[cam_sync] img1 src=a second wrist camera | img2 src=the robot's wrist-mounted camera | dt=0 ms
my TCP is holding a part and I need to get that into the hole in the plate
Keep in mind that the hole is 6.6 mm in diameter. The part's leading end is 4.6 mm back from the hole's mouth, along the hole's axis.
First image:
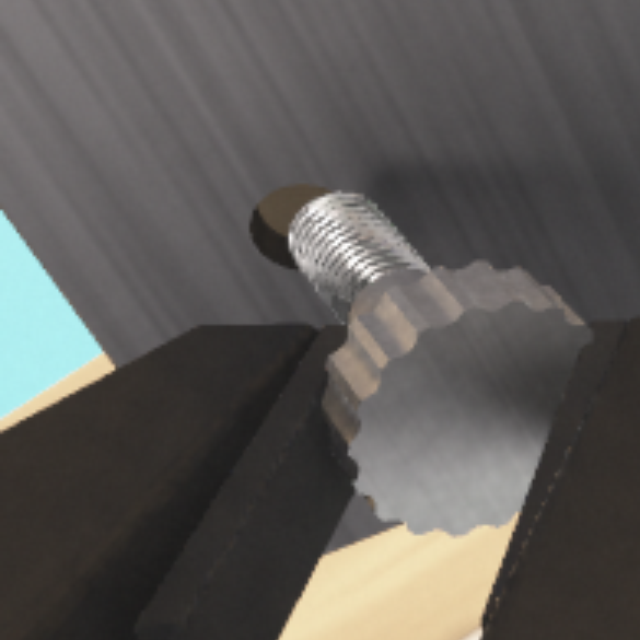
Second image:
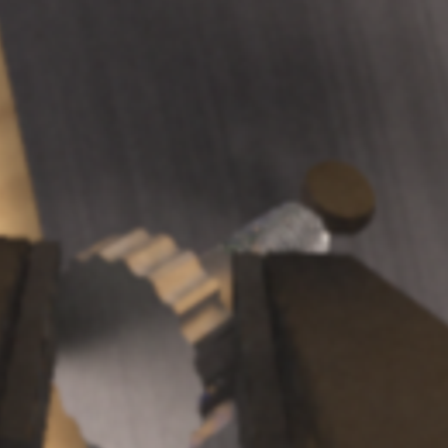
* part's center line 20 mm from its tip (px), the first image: (452, 377)
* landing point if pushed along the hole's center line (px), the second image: (308, 215)
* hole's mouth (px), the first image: (304, 228)
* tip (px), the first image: (334, 231)

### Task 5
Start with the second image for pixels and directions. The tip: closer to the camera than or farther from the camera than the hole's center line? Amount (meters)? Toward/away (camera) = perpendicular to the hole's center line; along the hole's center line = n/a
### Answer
farther, 0.0025 m

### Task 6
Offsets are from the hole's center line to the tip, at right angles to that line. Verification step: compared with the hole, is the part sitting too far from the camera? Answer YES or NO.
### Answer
YES
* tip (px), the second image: (299, 238)
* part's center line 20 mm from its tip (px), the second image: (160, 332)
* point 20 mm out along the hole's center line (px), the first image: (276, 400)
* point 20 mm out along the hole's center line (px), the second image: (301, 312)

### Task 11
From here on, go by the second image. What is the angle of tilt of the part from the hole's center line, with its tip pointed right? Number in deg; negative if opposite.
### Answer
20

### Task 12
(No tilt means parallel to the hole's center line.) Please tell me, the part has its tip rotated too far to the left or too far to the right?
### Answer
Too far to the right.
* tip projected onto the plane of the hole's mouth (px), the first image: (339, 197)
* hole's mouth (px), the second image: (337, 198)

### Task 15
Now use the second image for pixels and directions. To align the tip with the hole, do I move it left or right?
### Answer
right

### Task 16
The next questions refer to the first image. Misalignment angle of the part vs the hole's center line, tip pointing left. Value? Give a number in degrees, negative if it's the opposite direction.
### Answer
20

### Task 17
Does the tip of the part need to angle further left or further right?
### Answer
Further right
